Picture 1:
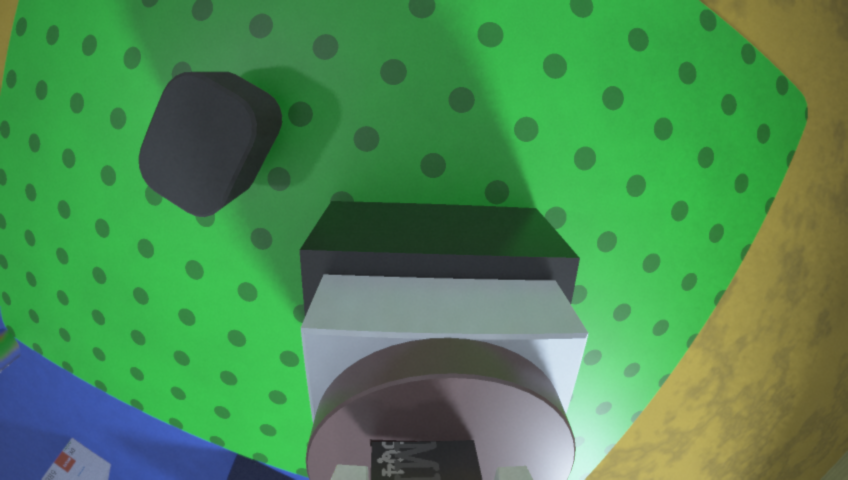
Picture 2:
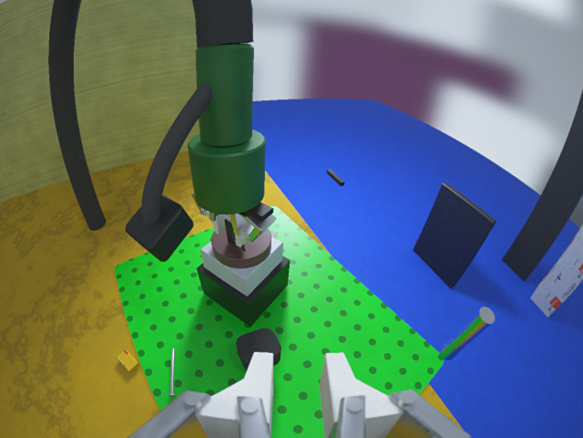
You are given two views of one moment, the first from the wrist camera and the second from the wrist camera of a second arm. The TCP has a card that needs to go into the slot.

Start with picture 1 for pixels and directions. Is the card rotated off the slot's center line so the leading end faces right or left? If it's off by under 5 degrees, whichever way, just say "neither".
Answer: neither

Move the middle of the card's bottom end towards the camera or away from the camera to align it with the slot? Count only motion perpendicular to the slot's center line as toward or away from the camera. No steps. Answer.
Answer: away
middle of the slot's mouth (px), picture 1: (421, 444)
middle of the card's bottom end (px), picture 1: (423, 444)
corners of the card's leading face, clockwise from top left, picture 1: (371, 441), (473, 439), (472, 445), (371, 447)
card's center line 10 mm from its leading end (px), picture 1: (426, 476)
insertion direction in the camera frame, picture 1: [-0.01, -0.36, 0.93]
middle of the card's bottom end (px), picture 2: (236, 245)
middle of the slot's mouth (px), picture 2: (237, 245)
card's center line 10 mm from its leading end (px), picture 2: (235, 238)
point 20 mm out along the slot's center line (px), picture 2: (235, 232)
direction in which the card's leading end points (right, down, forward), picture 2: [-0.03, 0.80, 0.60]
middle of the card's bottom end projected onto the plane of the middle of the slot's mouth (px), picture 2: (236, 246)
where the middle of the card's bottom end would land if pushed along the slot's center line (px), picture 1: (423, 441)

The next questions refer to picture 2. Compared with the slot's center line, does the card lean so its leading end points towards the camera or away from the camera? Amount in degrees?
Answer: 2 degrees towards
